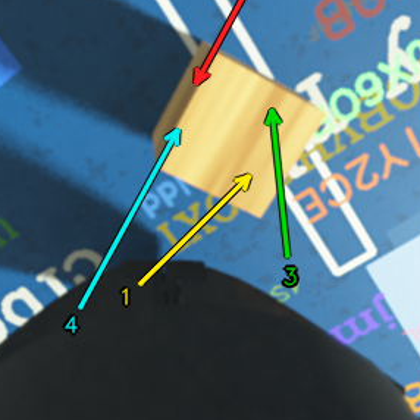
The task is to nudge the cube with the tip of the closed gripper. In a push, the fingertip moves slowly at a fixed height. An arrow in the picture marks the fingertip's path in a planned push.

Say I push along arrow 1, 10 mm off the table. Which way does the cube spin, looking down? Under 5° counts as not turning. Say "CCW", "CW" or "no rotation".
CCW
